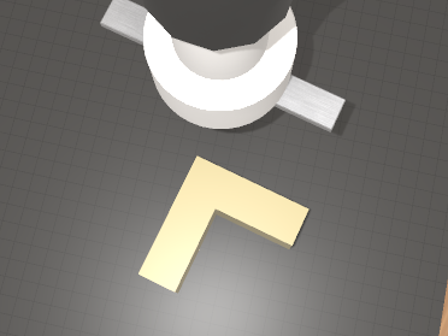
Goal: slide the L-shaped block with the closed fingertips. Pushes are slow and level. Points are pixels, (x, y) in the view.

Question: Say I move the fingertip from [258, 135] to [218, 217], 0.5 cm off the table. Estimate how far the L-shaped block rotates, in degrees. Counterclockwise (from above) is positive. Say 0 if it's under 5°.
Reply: 0

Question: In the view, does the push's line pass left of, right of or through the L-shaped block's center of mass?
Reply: Through it

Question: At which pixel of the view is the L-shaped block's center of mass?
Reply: [216, 219]

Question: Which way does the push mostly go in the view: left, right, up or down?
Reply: down
